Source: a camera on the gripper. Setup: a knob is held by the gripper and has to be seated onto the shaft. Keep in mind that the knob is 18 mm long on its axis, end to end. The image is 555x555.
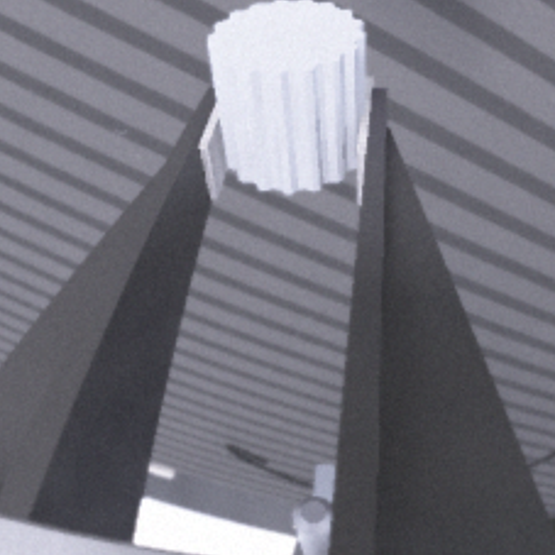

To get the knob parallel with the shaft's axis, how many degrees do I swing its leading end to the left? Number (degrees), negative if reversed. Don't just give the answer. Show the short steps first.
Leading end at (295, 146)
10 mm back along its center line: (289, 85)
If it were straight, that would be at (289, 85)
The difference has a component of 0.0 px to the right
At about 7.7 px/mm, that's 0.0 / 7.7 = 0.0 mm
Its tail end leans asin(0.0 / 10) = 0° that way
So: 0
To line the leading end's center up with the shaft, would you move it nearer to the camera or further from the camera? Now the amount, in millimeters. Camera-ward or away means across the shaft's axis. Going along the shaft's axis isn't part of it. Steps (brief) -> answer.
Leading end at (295, 146), shaft at (313, 512)
Gap along the axis ≈ 66.0 mm
Pushed straight on, it lands at (322, 398)
Its miss has a component of 111.1 px further from the camera
Scale that way ≈ 4.42 px/mm
Offset = 111.1 / 4.42 = 25.1 mm
So: 25.1 mm nearer
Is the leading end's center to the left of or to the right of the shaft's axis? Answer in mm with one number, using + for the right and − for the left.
+5.5
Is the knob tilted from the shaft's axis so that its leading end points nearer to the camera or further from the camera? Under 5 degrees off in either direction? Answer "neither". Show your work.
If it were straight, the knob would be seen about 53° from end-on
It's seen about 53° from end-on
Its tail end leans 53 - 53 = 0°
So: neither
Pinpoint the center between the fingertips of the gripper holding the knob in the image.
(301, 101)
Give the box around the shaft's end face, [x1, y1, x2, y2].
[300, 501, 326, 523]
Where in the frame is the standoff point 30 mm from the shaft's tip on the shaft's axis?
(297, 441)
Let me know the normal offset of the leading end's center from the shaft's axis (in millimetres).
25.7
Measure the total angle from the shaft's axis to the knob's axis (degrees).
0
